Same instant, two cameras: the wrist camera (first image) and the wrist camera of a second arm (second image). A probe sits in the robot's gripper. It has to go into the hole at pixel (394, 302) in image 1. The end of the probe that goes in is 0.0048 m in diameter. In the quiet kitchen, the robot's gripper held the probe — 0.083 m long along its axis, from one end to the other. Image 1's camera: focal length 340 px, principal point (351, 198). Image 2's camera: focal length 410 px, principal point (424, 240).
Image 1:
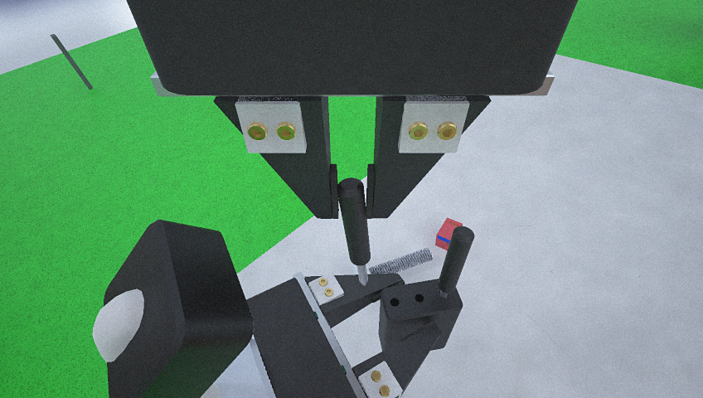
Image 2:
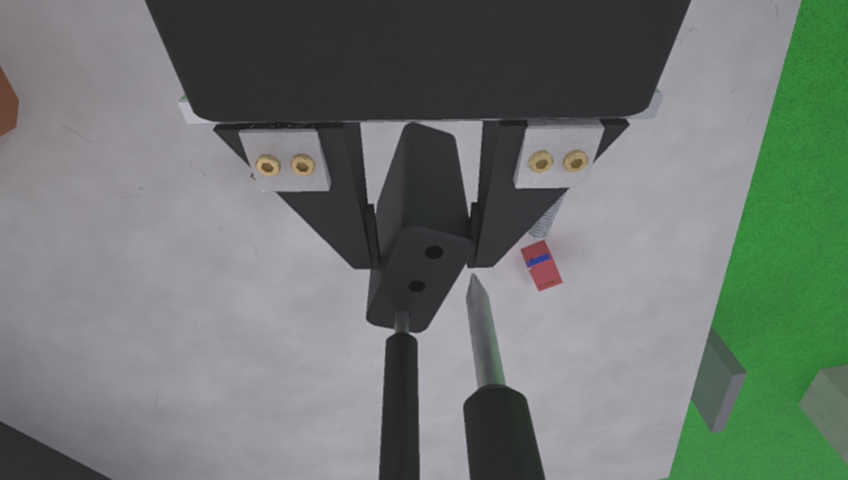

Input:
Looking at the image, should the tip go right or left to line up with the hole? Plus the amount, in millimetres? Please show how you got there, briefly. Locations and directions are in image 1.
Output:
Tip at (364, 285), hole at (394, 302)
Gap along the axis ≈ 24.8 mm
Pushed straight in, it lands at (364, 305)
Its miss has a component of 29.8 px left
Scale that way ≈ 1.64 px/mm
Offset = 29.8 / 1.64 = 18.2 mm
Answer: Right, 18.2 mm

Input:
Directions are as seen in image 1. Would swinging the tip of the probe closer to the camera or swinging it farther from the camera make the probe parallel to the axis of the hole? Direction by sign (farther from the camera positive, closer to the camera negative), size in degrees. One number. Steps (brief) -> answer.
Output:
If it were straight, the probe would be seen about 29° from end-on
It's seen about 27° from end-on
Its tail end leans 29 - 27 = 2° closer to the camera, so its tip points farther from the camera
Answer: -2

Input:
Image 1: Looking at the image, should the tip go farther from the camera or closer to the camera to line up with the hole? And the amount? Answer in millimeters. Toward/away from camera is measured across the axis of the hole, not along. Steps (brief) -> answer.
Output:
Image 1: tip at (364, 285), hole at (394, 302)
Image 2: tip at (473, 273), hole at (434, 252)
Let g be the gap along the axis, d the offset away from image 1's camera, and s the offset to the right in image 1
s ≈ -18.2 mm
In image 1 it looks 6.2 mm out along the axis: 0.45 g + 0.89 d + 0.08 s = 6.2
In image 2 it looks 5.2 mm out along the axis: 0.7 g + 0.45 d + 0.56 s = 5.2
Solving: g = 24.4 mm, d = -3.7 mm
Answer: Farther, 3.7 mm

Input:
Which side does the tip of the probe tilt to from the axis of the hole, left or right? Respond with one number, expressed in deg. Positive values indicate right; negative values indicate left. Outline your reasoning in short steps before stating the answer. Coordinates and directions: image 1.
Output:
Tip at (364, 285)
50 mm back along its center line: (356, 234)
If it were straight, that would be at (363, 230)
The difference has a component of 6.0 px left
At about 2.22 px/mm, that's 6.0 / 2.22 = 2.7 mm
Its tail end leans asin(2.7 / 50) = 3° that way, so its tip points right
Answer: 3
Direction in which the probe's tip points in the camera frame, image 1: [0.09, 0.65, 0.75]
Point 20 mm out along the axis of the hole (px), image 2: (437, 306)
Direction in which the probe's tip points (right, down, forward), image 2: [-0.02, -0.62, 0.79]
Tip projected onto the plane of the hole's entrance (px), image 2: (462, 205)

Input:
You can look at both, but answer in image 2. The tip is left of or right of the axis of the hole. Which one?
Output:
Right

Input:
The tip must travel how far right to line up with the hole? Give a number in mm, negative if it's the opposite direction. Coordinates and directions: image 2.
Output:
-9.2
